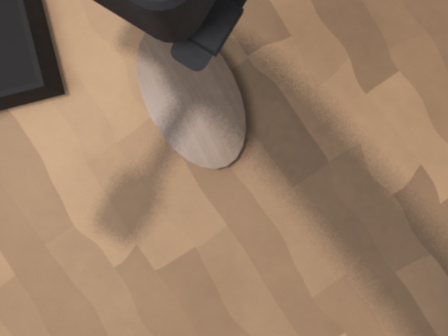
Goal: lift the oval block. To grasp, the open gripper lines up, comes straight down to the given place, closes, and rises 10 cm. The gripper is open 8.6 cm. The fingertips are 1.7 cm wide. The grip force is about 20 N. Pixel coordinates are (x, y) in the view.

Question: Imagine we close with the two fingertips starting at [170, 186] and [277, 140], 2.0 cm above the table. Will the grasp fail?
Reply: Yes
